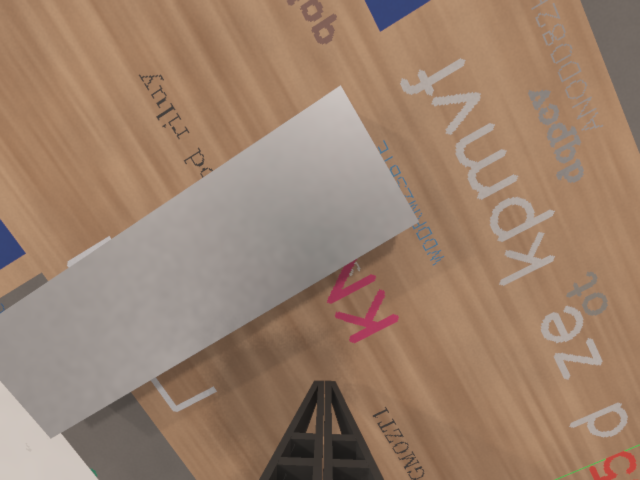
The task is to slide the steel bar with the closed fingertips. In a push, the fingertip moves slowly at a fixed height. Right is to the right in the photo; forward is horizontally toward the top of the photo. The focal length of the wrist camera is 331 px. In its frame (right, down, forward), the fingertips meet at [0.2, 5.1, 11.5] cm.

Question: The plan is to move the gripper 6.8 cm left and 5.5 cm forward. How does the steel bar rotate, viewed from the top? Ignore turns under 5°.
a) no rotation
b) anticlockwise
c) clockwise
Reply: c
